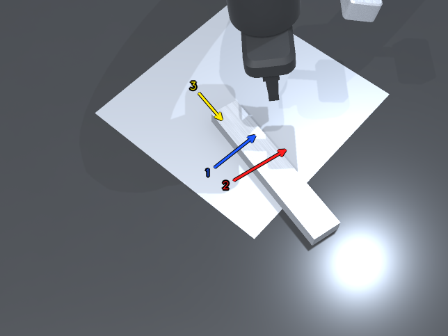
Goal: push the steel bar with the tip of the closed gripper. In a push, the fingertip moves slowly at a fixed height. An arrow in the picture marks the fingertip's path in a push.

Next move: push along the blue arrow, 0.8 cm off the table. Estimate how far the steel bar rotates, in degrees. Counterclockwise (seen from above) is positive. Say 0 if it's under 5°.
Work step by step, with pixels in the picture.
The push goes from [214, 167] to [254, 136].
In the picture, it goes mostly right.
The center of mass is at [271, 168].
The push's line passes above the center of mass.
Pushing right, above the center of mass, turns it clockwise.
Answer: -20
